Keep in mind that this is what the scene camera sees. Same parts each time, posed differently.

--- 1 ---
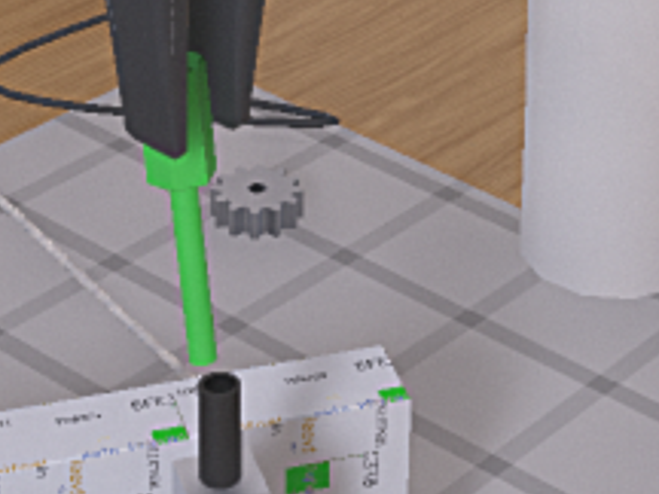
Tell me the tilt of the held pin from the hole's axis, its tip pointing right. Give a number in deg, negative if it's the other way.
5
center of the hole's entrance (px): (219, 384)
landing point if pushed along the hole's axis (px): (204, 396)
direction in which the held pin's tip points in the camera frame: [0.06, 0.94, 0.34]

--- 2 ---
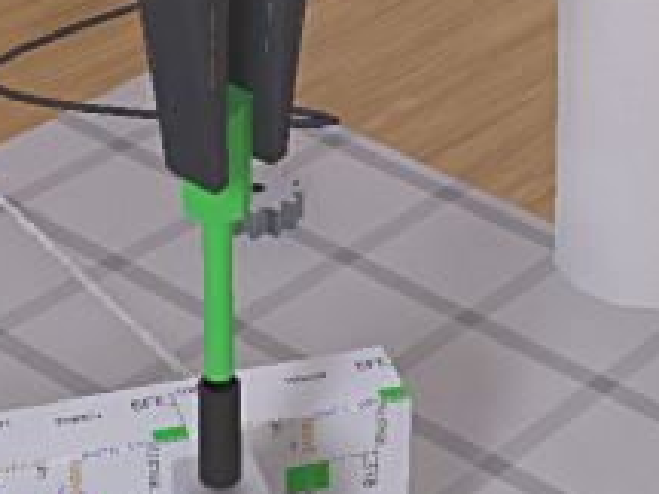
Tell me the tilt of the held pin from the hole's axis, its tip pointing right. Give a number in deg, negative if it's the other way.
0
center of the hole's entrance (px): (219, 384)
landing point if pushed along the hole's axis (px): (219, 384)
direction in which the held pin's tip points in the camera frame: [-0.05, 0.89, 0.45]

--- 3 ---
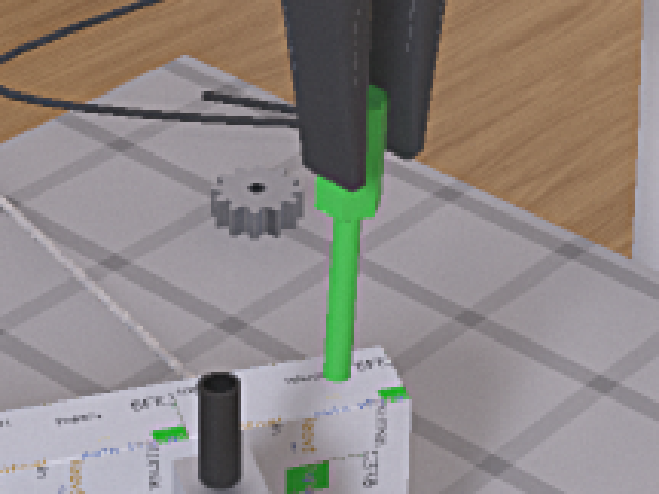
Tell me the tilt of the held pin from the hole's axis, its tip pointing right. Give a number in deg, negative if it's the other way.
-3
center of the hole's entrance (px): (219, 384)
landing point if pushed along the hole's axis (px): (337, 377)
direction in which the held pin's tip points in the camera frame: [-0.09, 0.91, 0.41]

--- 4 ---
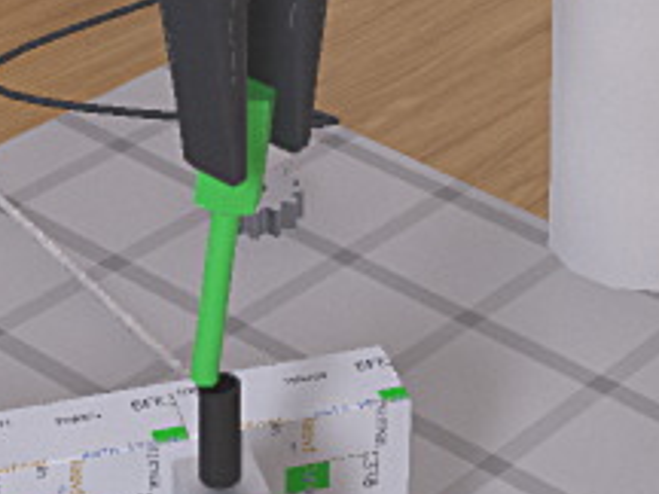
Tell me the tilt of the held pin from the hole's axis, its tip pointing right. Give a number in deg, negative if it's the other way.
-7
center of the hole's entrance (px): (219, 384)
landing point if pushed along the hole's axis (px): (203, 382)
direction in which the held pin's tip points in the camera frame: [-0.16, 0.93, 0.33]

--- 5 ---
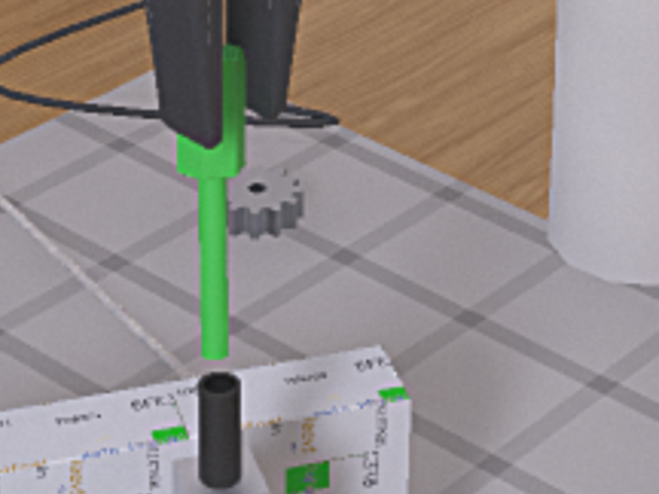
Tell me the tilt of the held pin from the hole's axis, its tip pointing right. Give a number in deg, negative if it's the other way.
0
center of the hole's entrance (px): (219, 384)
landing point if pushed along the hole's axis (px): (215, 382)
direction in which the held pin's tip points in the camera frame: [-0.02, 0.96, 0.27]
